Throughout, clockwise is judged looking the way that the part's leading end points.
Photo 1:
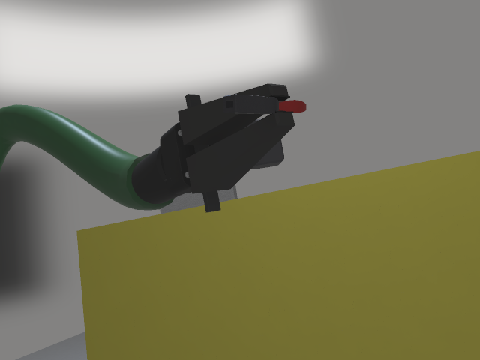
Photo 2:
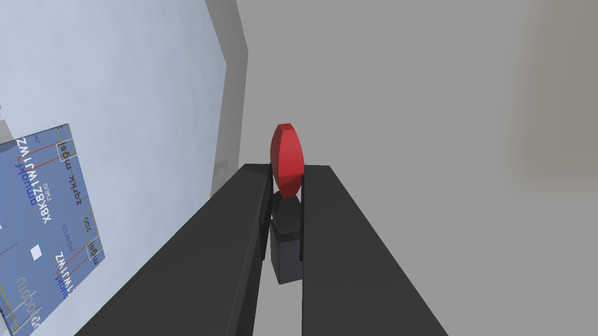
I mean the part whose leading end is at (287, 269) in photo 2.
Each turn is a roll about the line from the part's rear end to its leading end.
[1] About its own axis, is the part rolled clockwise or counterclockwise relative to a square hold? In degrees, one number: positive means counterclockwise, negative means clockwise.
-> 18.7
